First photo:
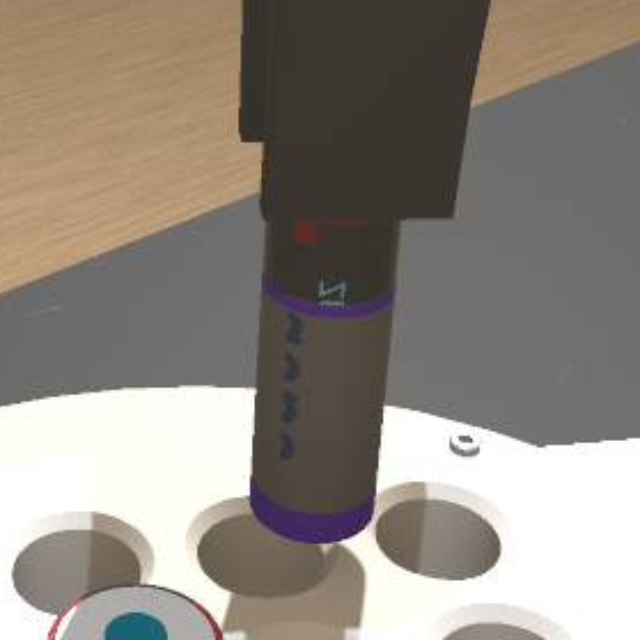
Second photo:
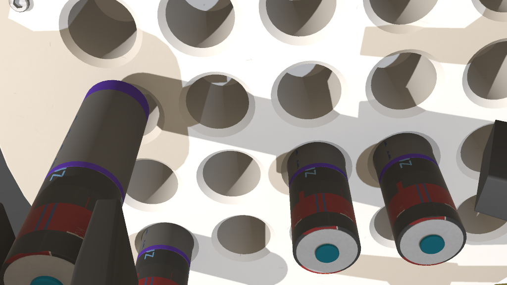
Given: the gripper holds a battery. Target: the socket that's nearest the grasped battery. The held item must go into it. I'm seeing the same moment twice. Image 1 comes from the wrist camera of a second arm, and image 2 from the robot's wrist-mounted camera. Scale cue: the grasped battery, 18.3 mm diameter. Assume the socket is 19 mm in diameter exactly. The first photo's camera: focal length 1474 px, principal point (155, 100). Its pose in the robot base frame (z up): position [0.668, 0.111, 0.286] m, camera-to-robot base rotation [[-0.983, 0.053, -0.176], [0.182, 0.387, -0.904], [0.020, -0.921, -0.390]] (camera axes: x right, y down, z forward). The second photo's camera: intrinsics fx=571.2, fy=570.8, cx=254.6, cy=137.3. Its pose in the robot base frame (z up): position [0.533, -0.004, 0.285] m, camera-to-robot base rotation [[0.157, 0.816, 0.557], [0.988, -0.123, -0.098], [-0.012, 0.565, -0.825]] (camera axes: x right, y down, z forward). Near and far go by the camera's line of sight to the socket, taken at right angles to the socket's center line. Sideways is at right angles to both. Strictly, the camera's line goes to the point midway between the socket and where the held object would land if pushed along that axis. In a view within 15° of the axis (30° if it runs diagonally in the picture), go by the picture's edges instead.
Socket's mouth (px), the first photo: (261, 544)
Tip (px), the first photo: (311, 504)
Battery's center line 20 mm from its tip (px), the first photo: (320, 390)
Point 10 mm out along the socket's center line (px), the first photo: (264, 489)
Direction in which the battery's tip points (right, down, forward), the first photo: [-0.02, 0.92, 0.40]
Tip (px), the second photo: (117, 107)
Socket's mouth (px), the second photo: (126, 115)
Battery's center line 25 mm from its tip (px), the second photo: (96, 160)
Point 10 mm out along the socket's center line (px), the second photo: (119, 134)
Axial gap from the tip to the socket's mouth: 7 mm
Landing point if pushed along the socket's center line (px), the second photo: (122, 95)
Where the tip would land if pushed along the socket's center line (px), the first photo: (308, 542)

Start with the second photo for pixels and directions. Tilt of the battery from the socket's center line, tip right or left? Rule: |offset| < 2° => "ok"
ok

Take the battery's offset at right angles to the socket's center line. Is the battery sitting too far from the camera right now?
No

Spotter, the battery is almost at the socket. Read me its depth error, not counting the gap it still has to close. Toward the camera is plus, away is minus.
+6 mm

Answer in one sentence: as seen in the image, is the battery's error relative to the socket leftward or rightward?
Its error is leftward.

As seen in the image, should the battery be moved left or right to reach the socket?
Right
